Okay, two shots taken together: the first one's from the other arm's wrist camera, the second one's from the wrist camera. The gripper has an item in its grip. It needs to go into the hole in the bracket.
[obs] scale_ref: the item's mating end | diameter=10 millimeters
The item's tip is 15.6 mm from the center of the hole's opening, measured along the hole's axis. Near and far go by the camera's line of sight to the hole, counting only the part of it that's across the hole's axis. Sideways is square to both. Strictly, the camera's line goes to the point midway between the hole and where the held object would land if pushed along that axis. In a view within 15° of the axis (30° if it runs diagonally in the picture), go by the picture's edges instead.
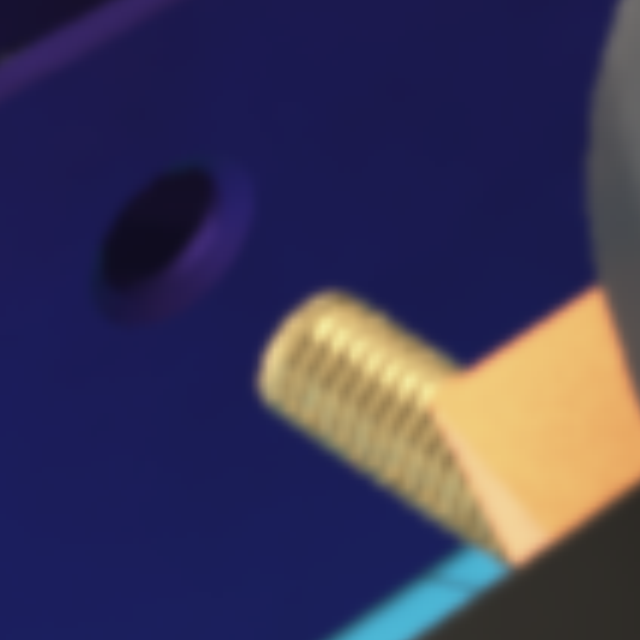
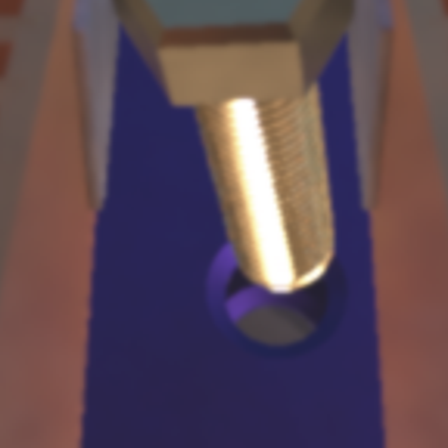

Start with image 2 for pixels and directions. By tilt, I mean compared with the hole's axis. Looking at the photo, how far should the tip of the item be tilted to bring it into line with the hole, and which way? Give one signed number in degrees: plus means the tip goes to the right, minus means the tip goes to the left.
-5°
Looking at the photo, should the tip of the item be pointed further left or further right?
It should be pointed further left.
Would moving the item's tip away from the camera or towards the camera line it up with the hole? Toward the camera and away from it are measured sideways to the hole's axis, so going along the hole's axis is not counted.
Away
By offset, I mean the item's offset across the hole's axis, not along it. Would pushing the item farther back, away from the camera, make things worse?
No
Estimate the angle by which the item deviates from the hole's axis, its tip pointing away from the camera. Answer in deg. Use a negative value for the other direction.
1
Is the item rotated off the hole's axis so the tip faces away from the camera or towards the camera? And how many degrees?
1 degree away
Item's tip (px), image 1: (309, 349)
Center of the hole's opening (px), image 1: (173, 241)
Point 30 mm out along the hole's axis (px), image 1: (447, 473)
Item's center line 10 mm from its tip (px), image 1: (412, 419)
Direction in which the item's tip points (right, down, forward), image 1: [-0.76, -0.47, 0.45]
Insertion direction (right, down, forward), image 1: [-0.69, -0.53, 0.49]
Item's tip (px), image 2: (282, 243)
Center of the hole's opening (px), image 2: (277, 290)
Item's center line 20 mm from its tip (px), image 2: (266, 157)
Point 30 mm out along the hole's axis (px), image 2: (285, 170)
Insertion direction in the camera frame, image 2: [0.00, 0.53, 0.85]
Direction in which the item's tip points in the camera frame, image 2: [0.10, 0.51, 0.85]
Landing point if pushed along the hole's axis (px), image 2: (278, 299)
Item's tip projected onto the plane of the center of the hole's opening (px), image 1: (171, 233)
